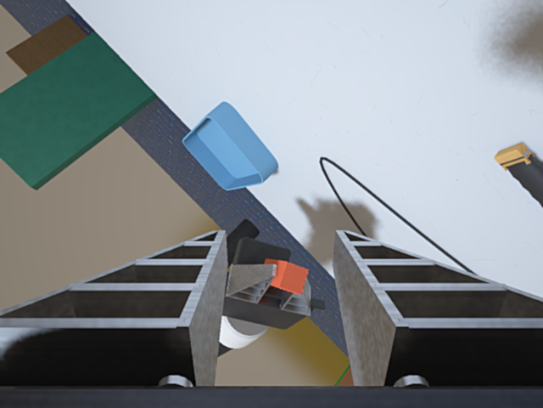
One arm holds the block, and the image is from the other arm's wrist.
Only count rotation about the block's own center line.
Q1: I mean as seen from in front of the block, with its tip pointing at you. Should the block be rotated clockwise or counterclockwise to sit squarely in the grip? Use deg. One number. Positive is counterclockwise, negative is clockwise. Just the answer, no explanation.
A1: 4

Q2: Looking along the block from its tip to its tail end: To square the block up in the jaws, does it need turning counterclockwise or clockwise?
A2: counterclockwise

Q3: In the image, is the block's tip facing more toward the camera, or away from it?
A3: toward
